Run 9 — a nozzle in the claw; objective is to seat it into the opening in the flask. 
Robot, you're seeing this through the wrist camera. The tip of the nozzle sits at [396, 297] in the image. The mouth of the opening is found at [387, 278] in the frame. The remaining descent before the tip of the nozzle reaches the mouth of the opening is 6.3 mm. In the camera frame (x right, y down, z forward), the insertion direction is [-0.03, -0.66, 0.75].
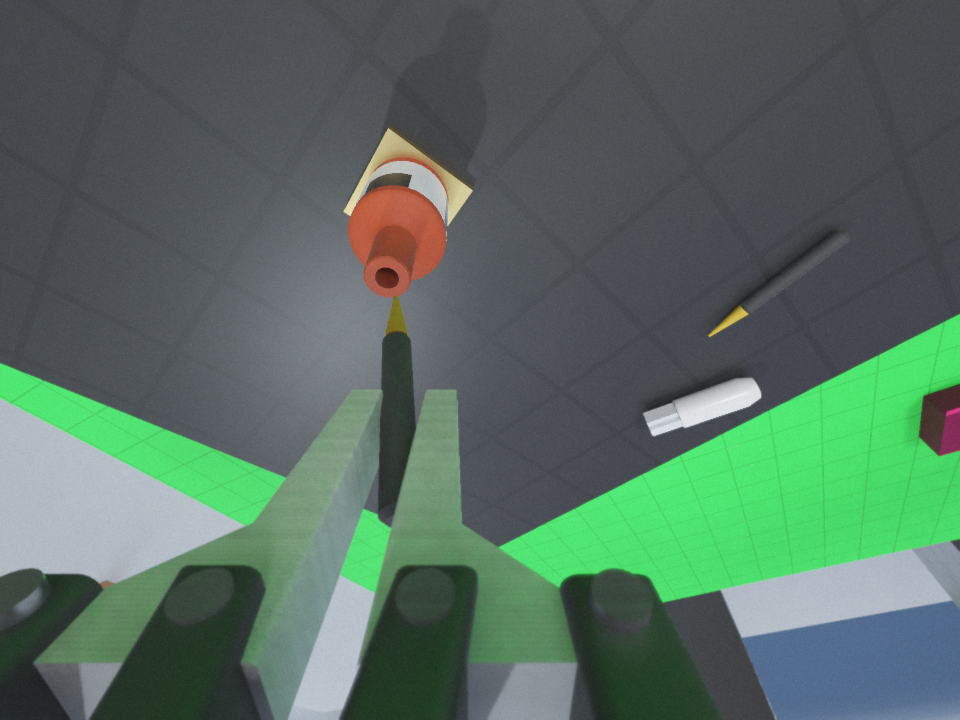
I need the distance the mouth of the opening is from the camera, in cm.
10.7 cm

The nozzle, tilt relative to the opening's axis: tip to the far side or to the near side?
Far side

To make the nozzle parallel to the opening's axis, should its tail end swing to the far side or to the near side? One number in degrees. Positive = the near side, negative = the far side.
-3

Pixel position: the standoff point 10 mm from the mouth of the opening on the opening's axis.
[381, 300]

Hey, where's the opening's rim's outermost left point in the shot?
[375, 274]

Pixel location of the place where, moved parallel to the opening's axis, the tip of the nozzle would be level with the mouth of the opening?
[399, 283]

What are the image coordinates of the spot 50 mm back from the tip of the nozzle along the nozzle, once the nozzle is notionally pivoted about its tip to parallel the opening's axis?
[354, 485]

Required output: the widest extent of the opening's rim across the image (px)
25 px

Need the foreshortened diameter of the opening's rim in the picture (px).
20 px

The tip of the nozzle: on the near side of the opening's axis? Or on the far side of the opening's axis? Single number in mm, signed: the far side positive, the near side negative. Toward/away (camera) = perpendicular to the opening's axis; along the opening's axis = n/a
+0.5

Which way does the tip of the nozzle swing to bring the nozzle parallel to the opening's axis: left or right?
Right

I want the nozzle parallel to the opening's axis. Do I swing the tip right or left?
Right

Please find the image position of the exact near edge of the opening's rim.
[389, 268]

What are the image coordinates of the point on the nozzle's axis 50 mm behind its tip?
[398, 480]
